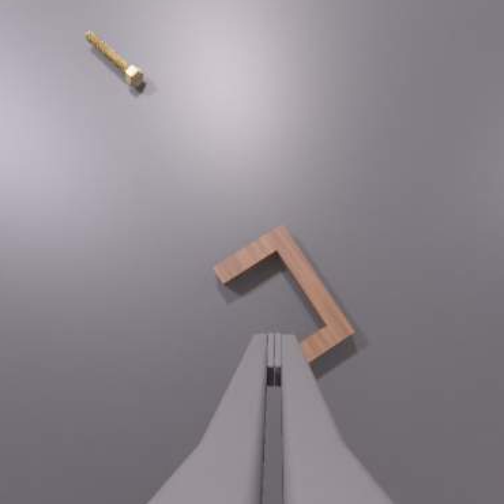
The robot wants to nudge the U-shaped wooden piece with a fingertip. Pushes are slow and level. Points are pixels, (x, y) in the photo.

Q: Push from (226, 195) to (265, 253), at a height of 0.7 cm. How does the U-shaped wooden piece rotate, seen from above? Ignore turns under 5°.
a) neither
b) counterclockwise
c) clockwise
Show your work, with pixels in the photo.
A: In the photo, it goes mostly down.
The center of mass is at (292, 294).
The push's line passes through the center of mass.
Pushing down, through the center of mass, slides it with almost no turn.
Answer: a
